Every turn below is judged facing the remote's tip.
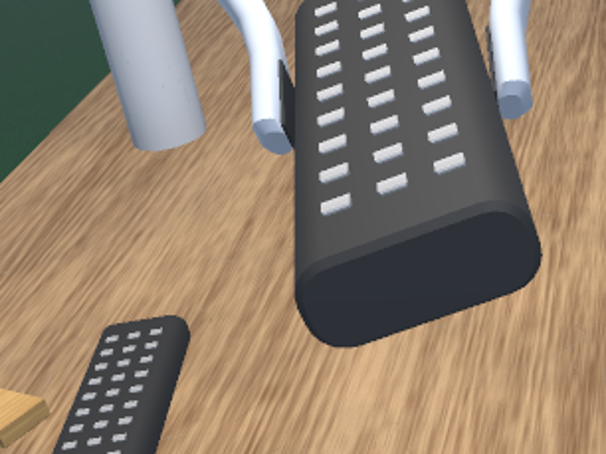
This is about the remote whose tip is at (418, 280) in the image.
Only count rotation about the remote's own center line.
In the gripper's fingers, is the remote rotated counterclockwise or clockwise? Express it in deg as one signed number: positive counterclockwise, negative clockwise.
9
